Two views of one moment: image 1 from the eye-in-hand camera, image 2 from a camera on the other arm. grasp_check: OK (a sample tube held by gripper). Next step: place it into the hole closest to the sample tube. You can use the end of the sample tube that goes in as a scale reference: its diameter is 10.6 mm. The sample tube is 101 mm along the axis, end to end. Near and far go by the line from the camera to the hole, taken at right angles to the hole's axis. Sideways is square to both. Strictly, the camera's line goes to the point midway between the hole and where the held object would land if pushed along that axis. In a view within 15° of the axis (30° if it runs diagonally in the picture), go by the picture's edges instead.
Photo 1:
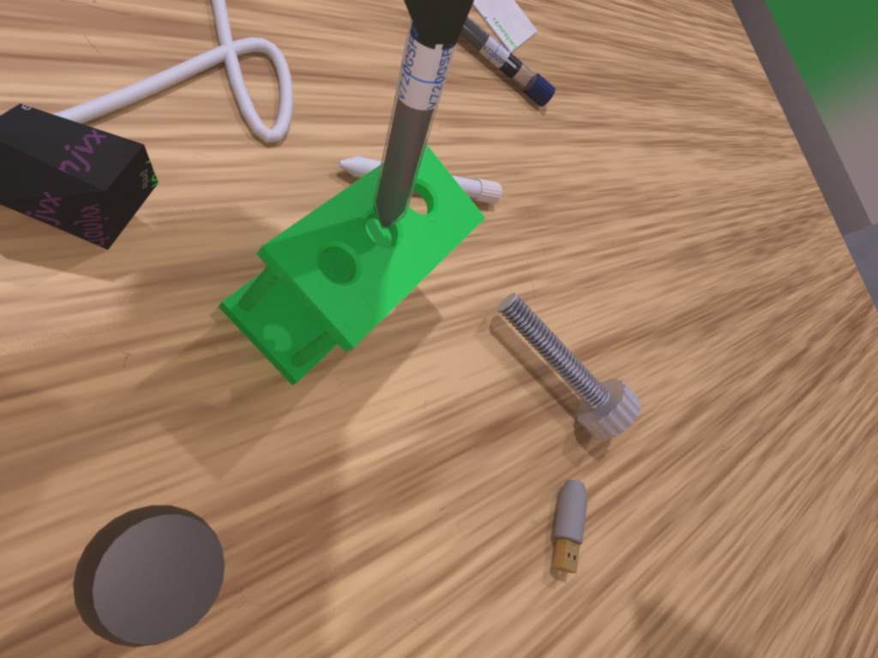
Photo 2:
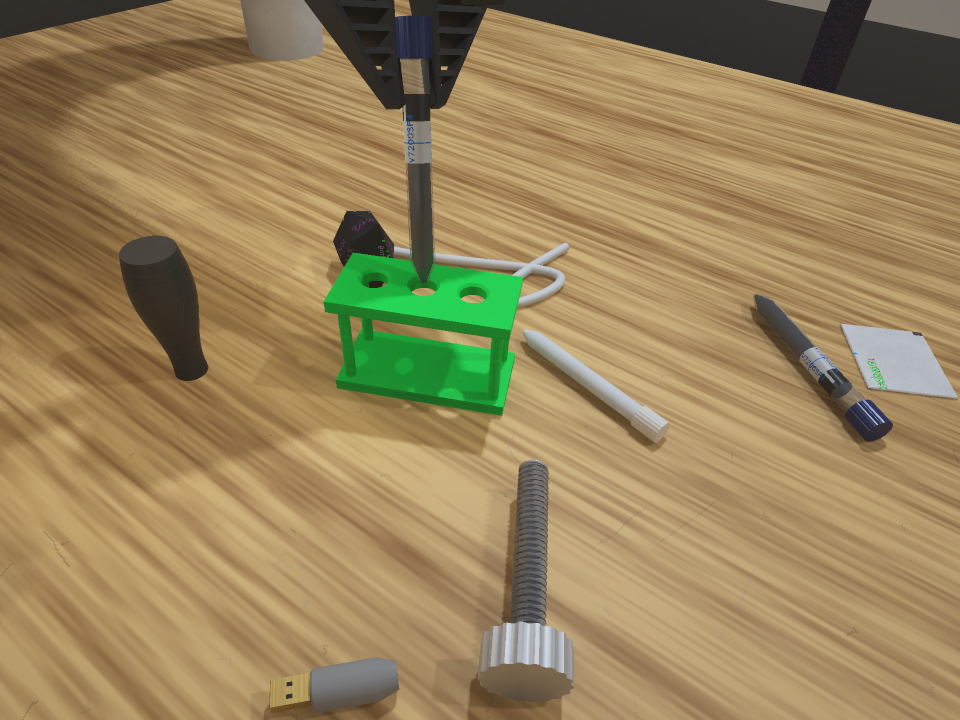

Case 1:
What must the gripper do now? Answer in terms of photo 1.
Tilt the sample tube's rear end 20 degrees down in the image and 6 degrees away from the camera, pivoting on its tip. Then guide it straight in.
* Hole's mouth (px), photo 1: (383, 227)
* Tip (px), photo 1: (385, 226)
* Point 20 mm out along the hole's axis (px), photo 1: (416, 196)
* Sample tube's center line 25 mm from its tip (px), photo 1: (399, 169)
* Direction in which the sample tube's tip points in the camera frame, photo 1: [-0.24, 0.46, 0.85]
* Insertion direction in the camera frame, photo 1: [-0.56, 0.29, 0.78]
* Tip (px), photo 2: (424, 284)
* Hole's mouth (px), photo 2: (423, 285)
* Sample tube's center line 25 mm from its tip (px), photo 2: (421, 225)
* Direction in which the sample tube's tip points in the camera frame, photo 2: [0.01, 0.93, 0.38]
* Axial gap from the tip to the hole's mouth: 0.6 mm
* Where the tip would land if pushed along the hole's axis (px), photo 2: (424, 285)
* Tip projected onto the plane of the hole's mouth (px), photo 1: (384, 227)
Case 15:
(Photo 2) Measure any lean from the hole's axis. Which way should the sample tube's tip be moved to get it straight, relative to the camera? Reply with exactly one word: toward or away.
away
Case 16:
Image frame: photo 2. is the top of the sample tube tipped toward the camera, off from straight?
no
